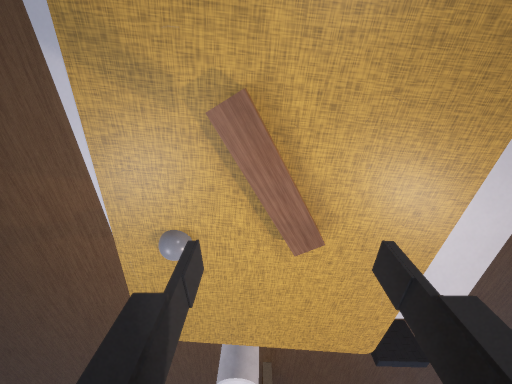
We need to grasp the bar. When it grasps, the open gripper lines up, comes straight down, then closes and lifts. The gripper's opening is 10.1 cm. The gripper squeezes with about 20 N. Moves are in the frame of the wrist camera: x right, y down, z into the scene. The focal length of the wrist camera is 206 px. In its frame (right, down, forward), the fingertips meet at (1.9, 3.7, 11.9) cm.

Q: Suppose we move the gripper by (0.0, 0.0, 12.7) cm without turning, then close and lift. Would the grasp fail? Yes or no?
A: Yes

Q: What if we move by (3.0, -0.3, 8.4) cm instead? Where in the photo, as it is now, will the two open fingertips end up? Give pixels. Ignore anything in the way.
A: (254, 226) and (356, 226)

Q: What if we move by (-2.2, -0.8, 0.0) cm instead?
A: (164, 241) and (338, 242)
